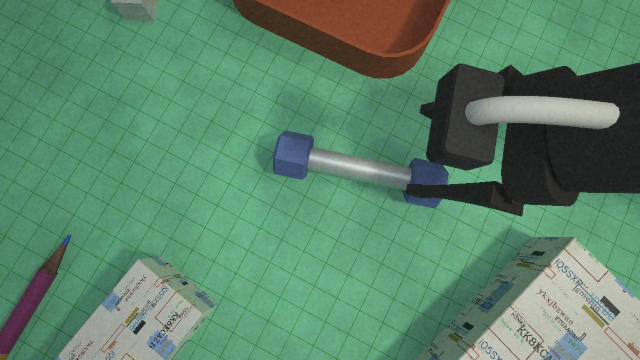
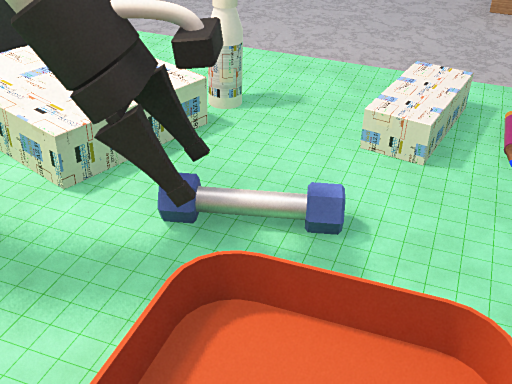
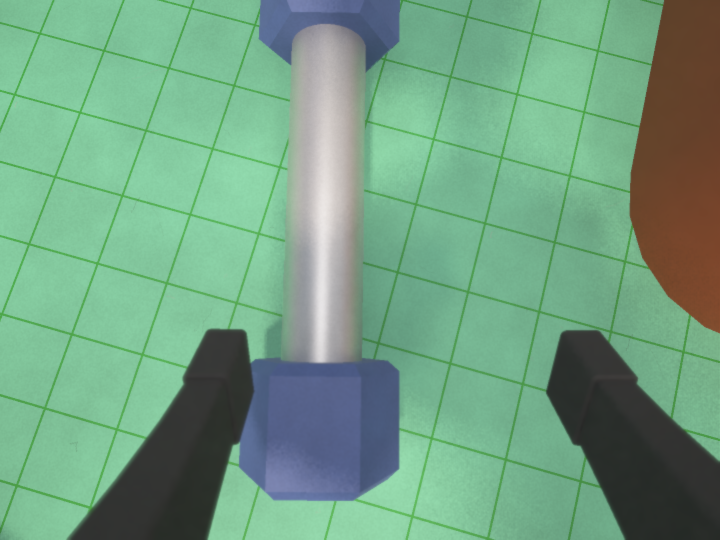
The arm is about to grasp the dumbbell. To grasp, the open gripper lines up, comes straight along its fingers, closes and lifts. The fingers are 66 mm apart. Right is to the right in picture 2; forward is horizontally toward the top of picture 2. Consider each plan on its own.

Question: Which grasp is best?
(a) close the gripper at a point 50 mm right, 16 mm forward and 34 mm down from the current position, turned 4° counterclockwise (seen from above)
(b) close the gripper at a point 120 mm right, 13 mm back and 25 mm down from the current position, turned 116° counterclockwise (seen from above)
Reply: (a)

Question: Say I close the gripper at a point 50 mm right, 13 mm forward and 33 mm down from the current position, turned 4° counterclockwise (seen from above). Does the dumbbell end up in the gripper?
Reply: Yes

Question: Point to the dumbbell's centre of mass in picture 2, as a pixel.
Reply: (251, 202)
